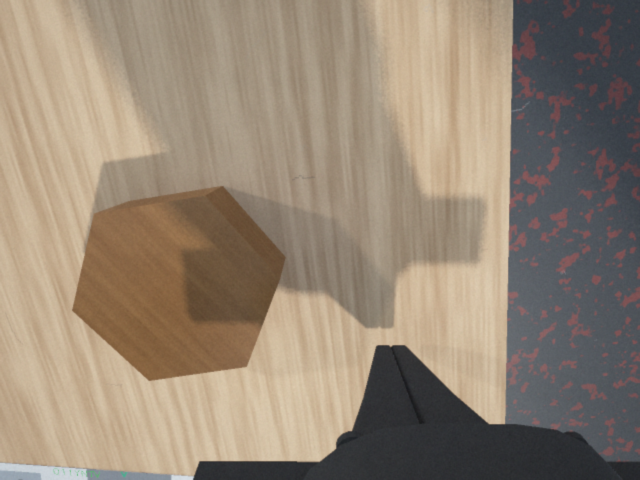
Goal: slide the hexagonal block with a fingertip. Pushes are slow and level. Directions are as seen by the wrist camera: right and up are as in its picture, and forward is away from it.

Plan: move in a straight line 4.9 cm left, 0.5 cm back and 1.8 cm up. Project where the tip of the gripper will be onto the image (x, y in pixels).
(225, 293)

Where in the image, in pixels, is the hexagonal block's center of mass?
(186, 281)

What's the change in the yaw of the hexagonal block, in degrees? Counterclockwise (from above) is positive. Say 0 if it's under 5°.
0

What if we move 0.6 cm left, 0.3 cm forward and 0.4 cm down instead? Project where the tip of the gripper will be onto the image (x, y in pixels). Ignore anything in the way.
(370, 360)

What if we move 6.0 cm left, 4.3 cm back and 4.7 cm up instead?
(119, 166)
